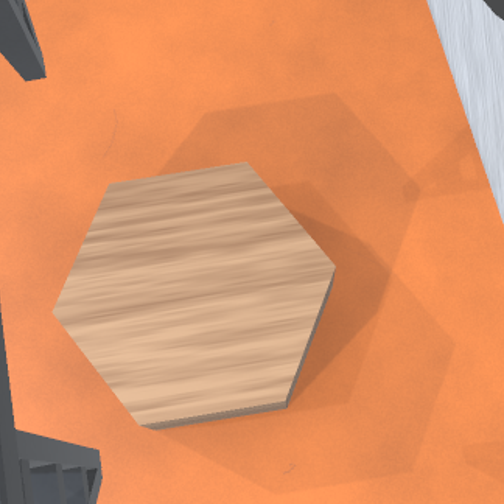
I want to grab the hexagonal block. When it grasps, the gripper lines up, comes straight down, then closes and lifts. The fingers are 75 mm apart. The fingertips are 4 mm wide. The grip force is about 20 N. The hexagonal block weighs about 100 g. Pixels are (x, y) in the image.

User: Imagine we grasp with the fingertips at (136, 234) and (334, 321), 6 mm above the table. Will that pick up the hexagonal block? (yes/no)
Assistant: no
